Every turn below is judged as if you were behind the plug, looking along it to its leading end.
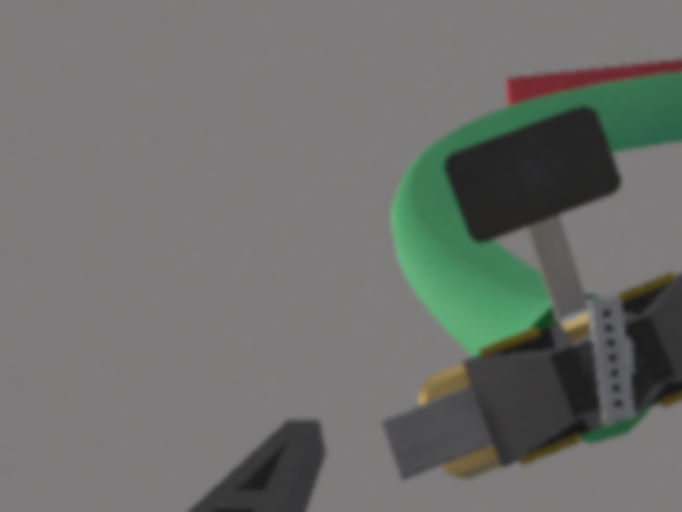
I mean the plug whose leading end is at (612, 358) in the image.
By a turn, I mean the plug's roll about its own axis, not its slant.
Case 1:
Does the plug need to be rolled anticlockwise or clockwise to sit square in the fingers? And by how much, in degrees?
15° clockwise
